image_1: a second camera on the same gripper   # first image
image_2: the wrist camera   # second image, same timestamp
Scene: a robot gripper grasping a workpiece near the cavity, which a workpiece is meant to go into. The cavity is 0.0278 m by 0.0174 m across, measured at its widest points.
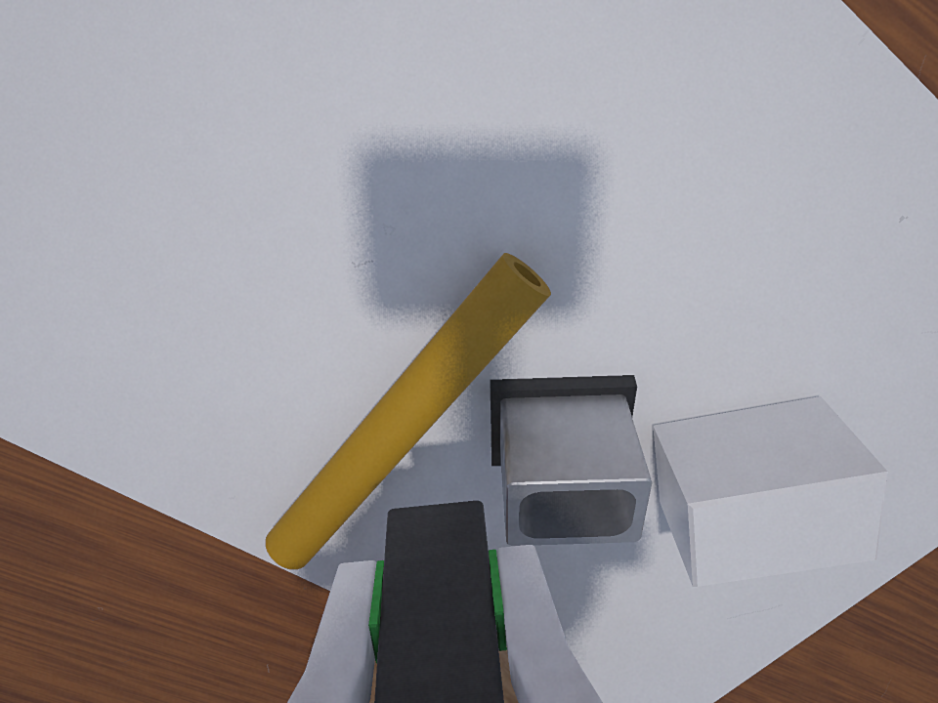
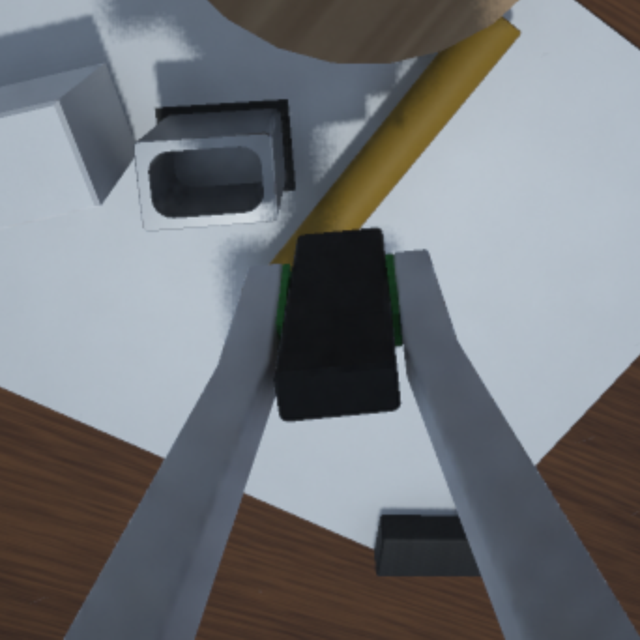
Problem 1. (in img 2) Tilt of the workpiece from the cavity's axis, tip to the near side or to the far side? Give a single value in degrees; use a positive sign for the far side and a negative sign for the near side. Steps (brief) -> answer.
Tip at (341, 248)
30 mm back along its center line: (339, 330)
If it were straight, that would be at (345, 316)
The difference has a component of 15.6 px to the far side
At about 4.98 px/mm, that's 15.6 / 4.98 = 3.1 mm
Its back end leans asin(3.1 / 30) = 6° that way, so its tip points to the near side
Answer: -6
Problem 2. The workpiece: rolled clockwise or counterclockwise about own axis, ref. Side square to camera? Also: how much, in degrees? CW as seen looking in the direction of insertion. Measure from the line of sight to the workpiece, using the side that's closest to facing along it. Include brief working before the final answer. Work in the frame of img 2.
Across its tip, its midline runs from (301, 252) to (381, 244)
Square to the camera, that would run from (301, 247) to (381, 248)
So it's rolled about 7° counterclockwise
Answer: Counterclockwise, 7°
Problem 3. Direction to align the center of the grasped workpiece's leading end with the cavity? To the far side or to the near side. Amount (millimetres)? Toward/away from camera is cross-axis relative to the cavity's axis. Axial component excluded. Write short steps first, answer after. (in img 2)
Img 2: tip at (341, 248), cavity at (206, 182)
Img 1: tip at (437, 518), cavity at (576, 514)
Let g be the gap along the axis, d the offset away from img 2's camera, and s the offset to the right in img 2
s ≈ 35.3 mm
In img 2 it looks -1.7 mm out along the axis: 0.36 g + 0.89 d - 0.29 s = -1.7
In img 1 it looks -3.4 mm out along the axis: 0.78 g - 0.56 d - 0.28 s = -3.4
Solving: g = 11.8 mm, d = 4.8 mm
Answer: Near side, 4.8 mm
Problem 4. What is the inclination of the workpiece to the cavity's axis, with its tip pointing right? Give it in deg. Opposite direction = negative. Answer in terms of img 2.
1
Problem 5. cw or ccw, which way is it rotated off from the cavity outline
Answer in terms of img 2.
ccw
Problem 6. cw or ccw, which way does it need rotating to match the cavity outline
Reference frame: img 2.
cw
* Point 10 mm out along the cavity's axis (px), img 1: (582, 549)
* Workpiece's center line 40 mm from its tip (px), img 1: (440, 699)
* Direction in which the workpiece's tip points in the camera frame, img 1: [-0.06, -0.52, 0.85]
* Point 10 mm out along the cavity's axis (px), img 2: (198, 196)
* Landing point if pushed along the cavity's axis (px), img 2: (340, 228)
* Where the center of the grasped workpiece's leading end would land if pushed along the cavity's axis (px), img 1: (438, 477)
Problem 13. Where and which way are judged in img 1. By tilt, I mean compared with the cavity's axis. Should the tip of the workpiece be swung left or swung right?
It should be swung right.
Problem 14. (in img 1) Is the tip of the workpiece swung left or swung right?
It's swung left.
